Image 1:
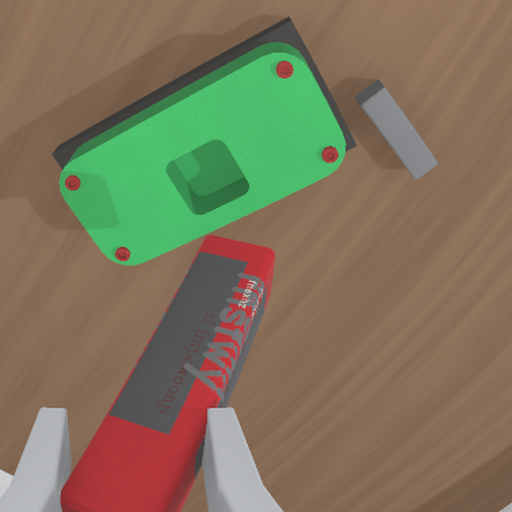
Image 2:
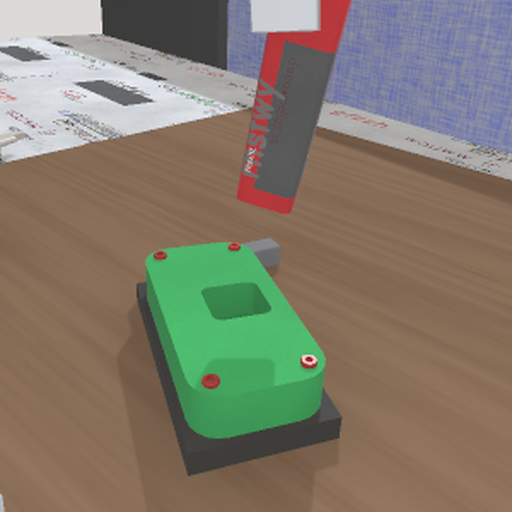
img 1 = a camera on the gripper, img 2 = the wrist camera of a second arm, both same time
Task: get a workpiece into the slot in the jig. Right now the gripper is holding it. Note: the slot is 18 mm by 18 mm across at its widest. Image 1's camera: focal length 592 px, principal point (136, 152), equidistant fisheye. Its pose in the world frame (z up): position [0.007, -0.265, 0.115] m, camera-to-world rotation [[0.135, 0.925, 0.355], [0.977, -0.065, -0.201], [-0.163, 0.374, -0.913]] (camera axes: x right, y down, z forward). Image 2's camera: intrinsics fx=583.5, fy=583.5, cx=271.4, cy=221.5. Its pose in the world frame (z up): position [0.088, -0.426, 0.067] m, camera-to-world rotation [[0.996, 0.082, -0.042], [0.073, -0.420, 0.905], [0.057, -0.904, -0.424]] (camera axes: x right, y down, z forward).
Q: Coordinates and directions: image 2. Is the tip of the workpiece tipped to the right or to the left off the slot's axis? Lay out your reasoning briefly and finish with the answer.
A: Tip at (268, 192)
30 mm back along its center line: (289, 103)
If it were straight, that would be at (274, 88)
The difference has a component of 14.6 px to the right
At about 3.83 px/mm, that's 14.6 / 3.83 = 3.8 mm
Its back end leans asin(3.8 / 30) = 7° that way, so its tip points to the left
Answer: left
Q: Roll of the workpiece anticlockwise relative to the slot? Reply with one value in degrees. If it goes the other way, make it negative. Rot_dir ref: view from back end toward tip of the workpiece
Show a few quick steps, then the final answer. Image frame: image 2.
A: Across its tip, its midline runs from (244, 185) to (292, 199)
Matched to the slot, that would run from (244, 194) to (291, 190)
So it's rolled about 32° clockwise
Answer: -32
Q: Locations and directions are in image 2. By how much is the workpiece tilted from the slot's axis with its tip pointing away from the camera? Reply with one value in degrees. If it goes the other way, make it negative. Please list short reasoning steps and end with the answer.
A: If it were straight, the workpiece would be seen about 68° from end-on
It's seen about 51° from end-on
Its back end leans 68 - 51 = 17° nearer to the camera, so its tip points further from the camera
Answer: 17
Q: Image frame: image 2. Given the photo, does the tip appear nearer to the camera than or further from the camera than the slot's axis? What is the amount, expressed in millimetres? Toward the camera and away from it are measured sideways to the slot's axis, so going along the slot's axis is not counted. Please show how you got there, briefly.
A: Image 2: tip at (268, 192), slot at (235, 299)
Image 1: tip at (239, 265), slot at (207, 178)
Let g be the gap along the axis, d the offset away from image 2's camera, and s the offset to the right in image 2
s ≈ 8.1 mm
In image 2 it looks 31.0 mm out along the axis: 0.84 g + 0.54 d - 0.01 s = 31.0
In image 1 it looks 9.6 mm across the axis (right is positive): 0.96 d + 0.28 s = 9.6
Solving: g = 32.1 mm, d = 7.6 mm
Answer: 7.6 mm further
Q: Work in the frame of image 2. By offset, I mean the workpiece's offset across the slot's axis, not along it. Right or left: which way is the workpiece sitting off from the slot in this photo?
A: right
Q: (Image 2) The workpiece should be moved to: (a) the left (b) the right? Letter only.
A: a
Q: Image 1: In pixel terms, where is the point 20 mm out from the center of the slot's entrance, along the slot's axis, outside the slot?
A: (203, 213)
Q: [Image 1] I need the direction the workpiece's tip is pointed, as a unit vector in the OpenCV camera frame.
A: [0.41, -0.51, 0.75]
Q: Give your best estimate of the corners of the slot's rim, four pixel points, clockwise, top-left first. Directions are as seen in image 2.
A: (199, 288), (254, 280), (274, 311), (214, 321)
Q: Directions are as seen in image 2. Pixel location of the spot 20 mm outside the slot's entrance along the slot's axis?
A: (237, 240)
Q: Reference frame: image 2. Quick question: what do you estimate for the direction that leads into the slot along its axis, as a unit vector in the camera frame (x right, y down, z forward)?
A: [-0.06, 0.90, 0.42]
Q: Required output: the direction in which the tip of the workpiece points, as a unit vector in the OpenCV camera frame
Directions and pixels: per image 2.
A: [-0.18, 0.72, 0.67]
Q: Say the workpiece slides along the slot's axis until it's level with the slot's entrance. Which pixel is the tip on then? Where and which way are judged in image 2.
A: (262, 287)
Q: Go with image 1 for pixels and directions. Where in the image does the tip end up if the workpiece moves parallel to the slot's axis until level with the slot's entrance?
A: (240, 201)
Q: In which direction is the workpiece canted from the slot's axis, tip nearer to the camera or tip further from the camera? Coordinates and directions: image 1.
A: nearer
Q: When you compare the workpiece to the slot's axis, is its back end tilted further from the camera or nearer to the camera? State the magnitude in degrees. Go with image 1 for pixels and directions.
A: 11 degrees further
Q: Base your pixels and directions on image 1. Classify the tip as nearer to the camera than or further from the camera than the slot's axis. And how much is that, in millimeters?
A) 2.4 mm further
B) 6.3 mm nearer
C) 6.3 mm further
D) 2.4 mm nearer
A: C
